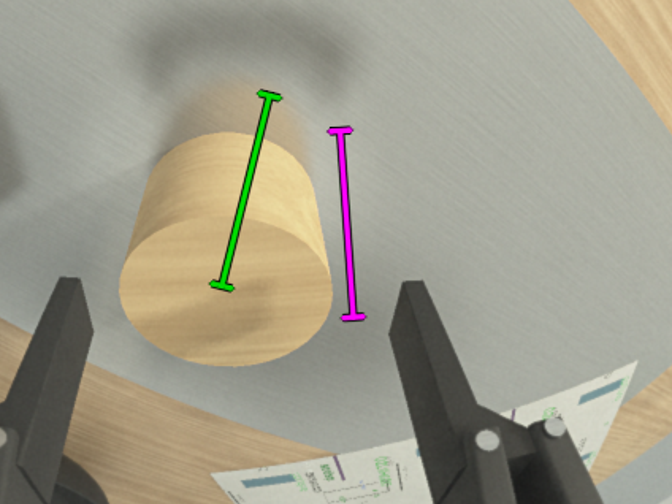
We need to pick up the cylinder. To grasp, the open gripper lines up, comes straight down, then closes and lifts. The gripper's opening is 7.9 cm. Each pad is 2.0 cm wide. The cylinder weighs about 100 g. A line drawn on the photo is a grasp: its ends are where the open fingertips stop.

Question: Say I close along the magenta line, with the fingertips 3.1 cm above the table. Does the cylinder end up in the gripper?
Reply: No.
